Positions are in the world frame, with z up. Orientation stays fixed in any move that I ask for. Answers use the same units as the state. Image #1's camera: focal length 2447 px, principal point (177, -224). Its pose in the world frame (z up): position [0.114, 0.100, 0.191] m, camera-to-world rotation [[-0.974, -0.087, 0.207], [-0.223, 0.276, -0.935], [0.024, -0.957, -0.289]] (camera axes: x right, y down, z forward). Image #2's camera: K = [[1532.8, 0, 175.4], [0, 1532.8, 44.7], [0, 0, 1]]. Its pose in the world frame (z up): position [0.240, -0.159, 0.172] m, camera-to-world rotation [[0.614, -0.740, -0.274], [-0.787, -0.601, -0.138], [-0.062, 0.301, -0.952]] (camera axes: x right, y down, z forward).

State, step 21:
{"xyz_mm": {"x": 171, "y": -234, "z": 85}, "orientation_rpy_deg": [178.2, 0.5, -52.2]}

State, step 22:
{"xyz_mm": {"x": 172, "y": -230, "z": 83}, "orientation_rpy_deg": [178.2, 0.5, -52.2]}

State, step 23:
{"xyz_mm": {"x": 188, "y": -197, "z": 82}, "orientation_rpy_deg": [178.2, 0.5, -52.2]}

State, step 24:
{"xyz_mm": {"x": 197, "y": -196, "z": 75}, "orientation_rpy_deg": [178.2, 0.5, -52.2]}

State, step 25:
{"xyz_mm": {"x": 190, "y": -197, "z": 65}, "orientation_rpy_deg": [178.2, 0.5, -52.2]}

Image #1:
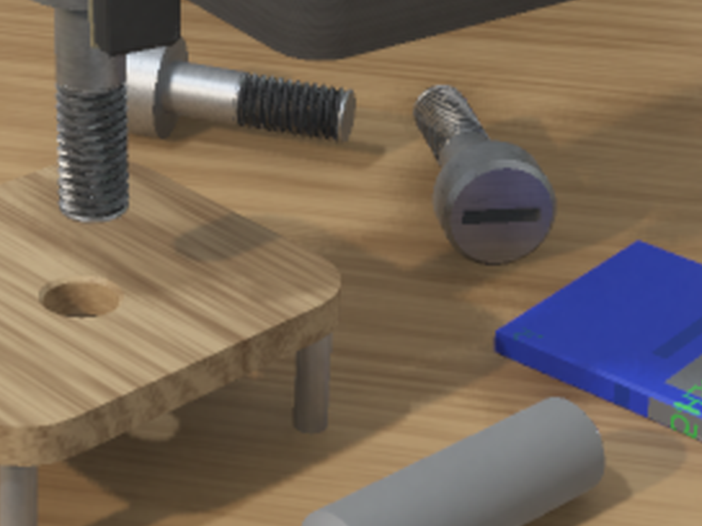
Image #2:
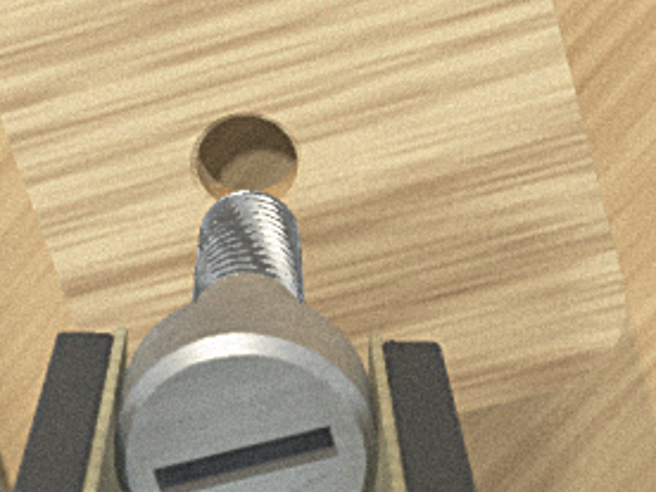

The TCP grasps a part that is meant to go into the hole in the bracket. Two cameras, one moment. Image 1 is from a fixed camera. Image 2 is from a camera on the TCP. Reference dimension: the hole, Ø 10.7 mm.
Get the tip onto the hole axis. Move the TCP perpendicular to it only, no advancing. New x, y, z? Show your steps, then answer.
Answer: Now at {"x": 190, "y": -197, "z": 65}
Move by {"x": 1, "y": 2, "z": 0}
x: 190 + 1 = 191
y: -197 + 2 = -195
z: 65 + 0 = 65
So: {"x": 191, "y": -195, "z": 65}
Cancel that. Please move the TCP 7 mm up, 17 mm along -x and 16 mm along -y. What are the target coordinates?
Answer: {"x": 173, "y": -213, "z": 72}
